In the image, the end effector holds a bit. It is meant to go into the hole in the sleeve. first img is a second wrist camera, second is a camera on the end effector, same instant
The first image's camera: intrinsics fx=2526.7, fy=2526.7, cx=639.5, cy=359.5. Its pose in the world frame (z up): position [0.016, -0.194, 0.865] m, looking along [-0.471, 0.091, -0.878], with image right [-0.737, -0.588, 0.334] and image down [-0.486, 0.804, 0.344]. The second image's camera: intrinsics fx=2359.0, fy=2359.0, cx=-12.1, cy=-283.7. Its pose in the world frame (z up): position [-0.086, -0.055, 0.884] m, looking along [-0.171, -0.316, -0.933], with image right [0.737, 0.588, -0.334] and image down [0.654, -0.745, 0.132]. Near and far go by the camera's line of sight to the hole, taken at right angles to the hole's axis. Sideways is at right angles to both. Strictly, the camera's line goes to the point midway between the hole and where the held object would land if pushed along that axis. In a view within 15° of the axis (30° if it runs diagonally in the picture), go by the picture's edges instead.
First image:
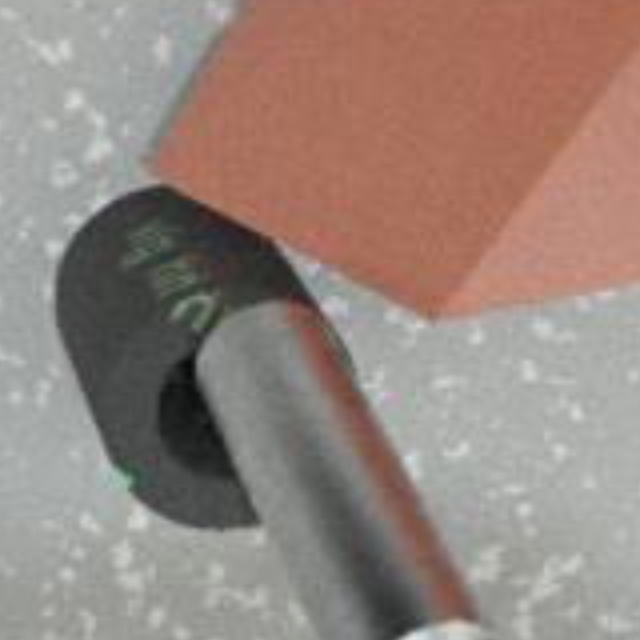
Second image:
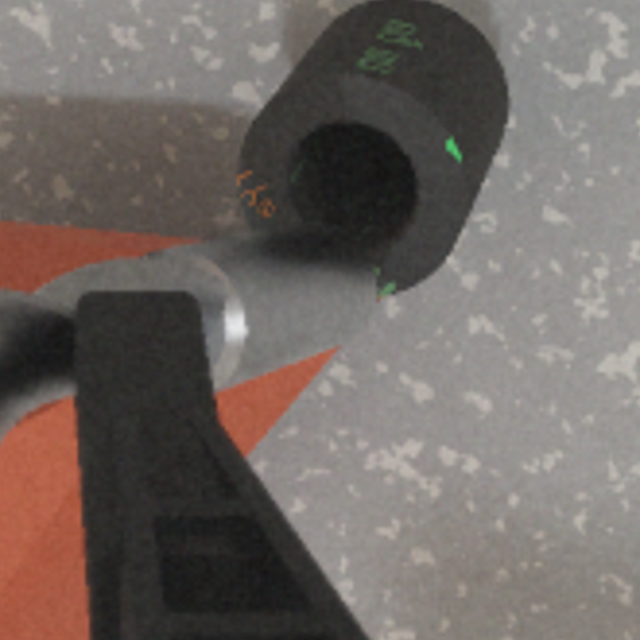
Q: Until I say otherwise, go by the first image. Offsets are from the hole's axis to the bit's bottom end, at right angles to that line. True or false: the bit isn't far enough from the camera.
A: True
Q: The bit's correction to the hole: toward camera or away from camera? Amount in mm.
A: Away from camera, 7 mm.
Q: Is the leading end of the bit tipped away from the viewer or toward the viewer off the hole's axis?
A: toward
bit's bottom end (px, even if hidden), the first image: (261, 353)
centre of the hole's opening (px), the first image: (232, 411)
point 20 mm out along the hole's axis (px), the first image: (277, 496)
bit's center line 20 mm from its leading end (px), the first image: (331, 488)
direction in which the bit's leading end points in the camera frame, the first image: [-0.40, -0.57, 0.72]
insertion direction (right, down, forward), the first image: [-0.33, -0.34, 0.88]
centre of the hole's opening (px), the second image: (350, 187)
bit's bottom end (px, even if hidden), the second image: (319, 284)
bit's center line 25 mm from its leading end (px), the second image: (245, 305)
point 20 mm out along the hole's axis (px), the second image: (310, 253)
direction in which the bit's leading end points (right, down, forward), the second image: [0.40, 0.14, 0.91]
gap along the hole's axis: 7 mm
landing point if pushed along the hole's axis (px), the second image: (333, 260)
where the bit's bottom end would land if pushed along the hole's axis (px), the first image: (245, 327)
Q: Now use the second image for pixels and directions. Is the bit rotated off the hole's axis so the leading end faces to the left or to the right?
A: right
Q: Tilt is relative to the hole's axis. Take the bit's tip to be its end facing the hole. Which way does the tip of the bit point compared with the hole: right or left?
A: Right
